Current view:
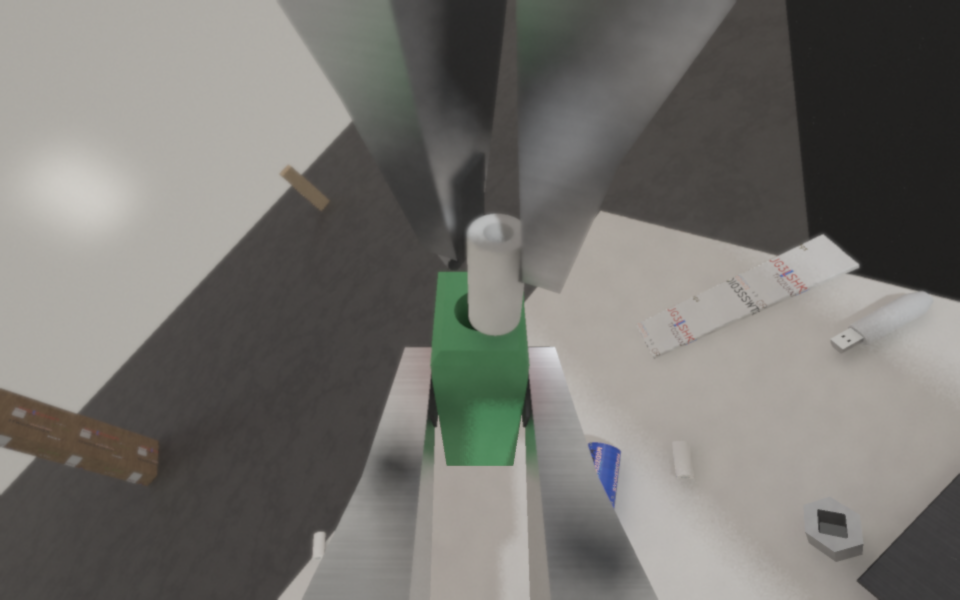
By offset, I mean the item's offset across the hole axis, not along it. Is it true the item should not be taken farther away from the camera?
No

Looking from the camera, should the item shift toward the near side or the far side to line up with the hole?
Far side

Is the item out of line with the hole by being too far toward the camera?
Yes

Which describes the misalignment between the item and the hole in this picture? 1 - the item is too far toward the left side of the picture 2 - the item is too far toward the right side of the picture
2
